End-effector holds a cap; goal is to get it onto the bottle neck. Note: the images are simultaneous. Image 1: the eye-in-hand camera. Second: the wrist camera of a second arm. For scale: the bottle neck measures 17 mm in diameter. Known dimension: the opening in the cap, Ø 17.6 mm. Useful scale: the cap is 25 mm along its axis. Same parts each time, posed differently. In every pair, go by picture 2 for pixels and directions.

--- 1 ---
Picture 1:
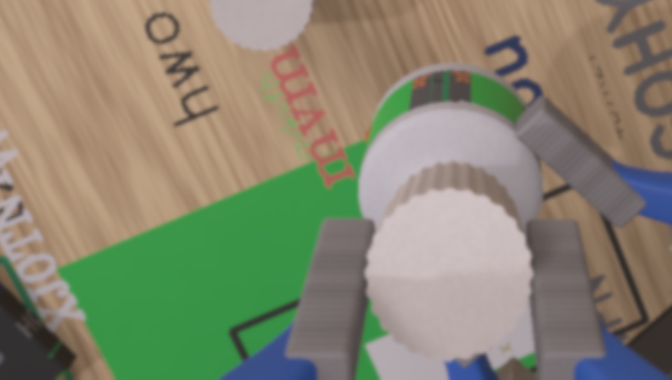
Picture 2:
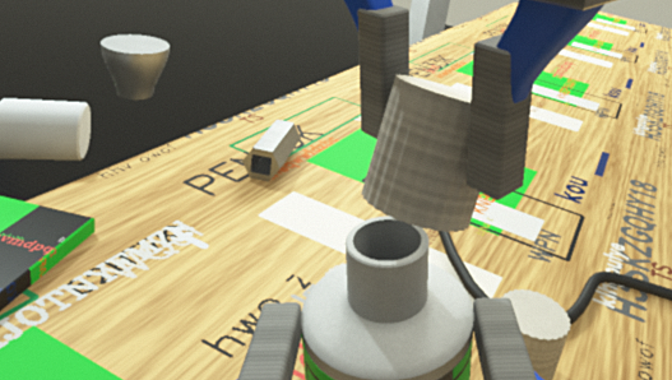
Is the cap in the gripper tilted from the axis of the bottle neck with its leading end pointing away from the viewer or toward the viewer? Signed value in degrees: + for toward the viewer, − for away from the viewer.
15.5
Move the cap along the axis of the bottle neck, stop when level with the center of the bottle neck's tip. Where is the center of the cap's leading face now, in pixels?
(415, 225)
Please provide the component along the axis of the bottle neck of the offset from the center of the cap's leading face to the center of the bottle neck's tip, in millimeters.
4.6

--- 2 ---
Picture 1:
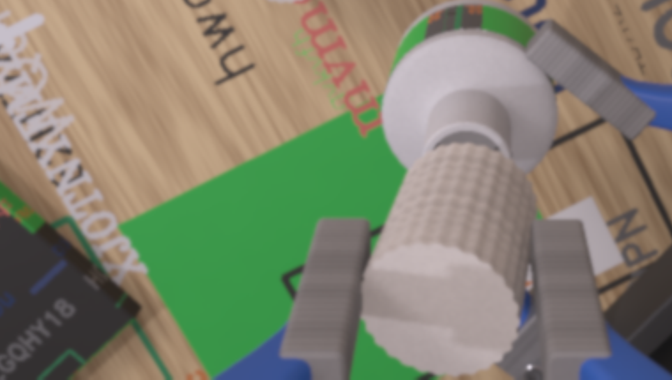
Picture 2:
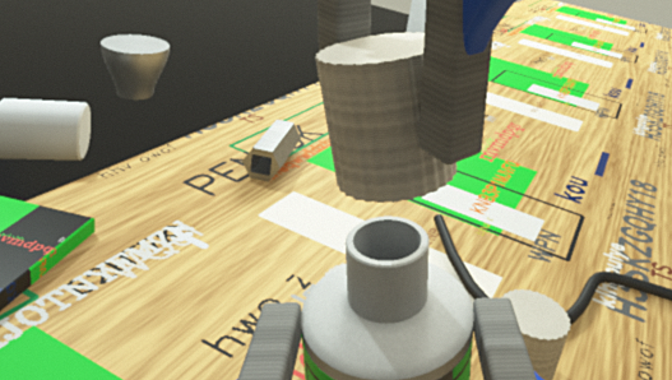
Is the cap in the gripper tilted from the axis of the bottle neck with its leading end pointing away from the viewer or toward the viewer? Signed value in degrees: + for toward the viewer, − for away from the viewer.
5.2
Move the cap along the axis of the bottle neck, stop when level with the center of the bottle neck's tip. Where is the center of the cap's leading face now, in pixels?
(396, 238)
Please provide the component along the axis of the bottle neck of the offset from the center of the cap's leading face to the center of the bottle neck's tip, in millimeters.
15.0
